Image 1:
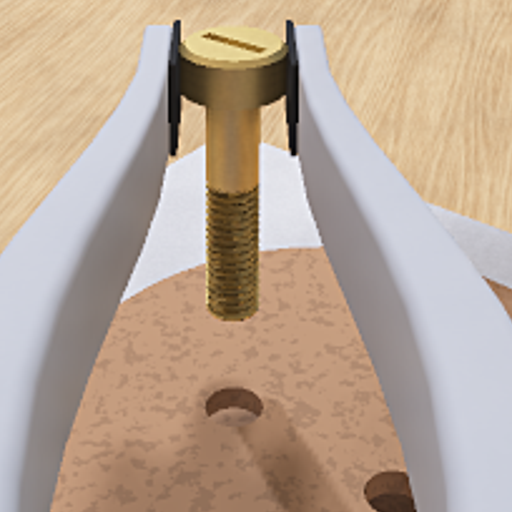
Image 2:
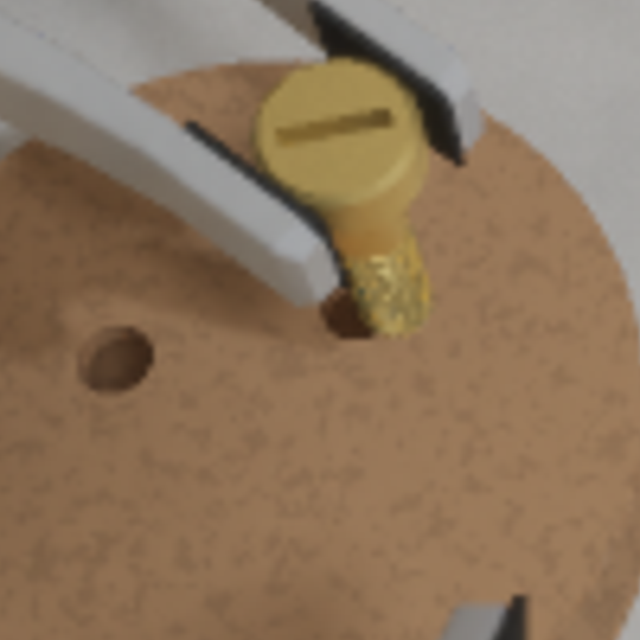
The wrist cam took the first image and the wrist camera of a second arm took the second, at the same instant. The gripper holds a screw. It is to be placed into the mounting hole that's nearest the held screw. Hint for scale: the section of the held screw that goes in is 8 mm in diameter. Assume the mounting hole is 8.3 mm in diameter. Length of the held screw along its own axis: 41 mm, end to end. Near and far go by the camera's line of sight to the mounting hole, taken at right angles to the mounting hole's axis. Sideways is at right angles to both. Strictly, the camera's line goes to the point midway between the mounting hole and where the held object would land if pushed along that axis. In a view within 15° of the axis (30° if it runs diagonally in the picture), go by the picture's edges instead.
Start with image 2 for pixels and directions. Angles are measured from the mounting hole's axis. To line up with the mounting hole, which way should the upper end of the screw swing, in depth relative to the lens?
Away from the lens
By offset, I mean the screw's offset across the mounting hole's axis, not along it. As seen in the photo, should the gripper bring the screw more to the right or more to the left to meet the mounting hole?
It should bring it more to the left.
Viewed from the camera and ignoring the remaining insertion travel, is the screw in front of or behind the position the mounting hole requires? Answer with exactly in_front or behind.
in_front
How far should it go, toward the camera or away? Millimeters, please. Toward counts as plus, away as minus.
-6.7 mm
